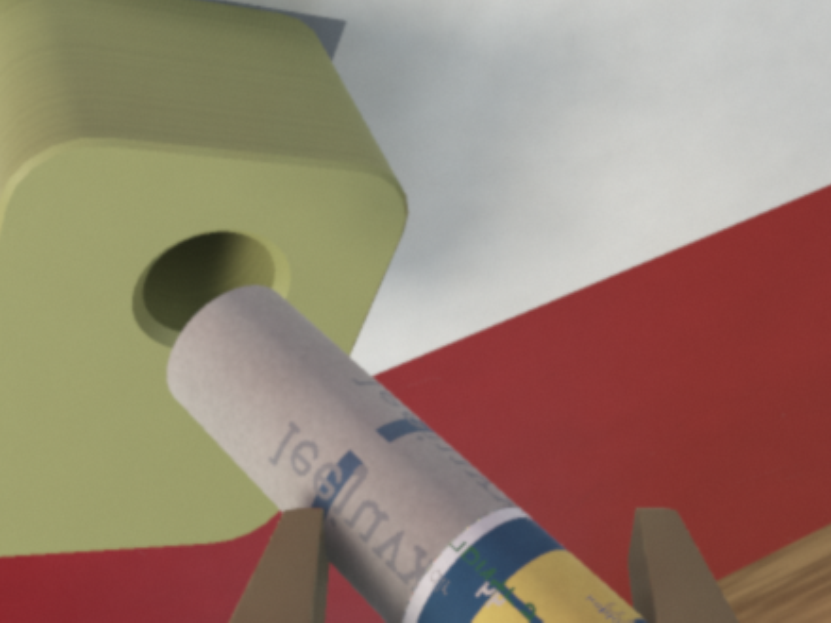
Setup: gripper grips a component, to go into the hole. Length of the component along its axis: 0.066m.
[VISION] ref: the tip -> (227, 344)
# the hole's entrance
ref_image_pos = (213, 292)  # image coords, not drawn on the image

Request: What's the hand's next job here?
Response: Swing the component's tail end 21° left and 3° towards the camera, pivoting on its tip. Shift the component 18.7 mm away from the camera. Then slide it straight in.
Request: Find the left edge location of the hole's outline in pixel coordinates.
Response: (147, 314)
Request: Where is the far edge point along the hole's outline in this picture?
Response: (227, 336)
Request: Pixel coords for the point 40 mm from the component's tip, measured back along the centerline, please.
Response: (435, 546)
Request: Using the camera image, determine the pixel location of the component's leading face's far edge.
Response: (240, 388)
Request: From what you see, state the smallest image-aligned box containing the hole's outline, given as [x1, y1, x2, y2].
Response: [145, 239, 278, 341]
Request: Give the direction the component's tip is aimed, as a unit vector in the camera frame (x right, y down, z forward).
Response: [-0.67, -0.46, 0.58]
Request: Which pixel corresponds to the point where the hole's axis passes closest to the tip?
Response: (260, 432)
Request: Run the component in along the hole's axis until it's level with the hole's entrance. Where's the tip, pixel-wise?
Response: (181, 205)
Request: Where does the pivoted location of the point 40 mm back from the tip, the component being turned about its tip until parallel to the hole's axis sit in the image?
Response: (315, 609)
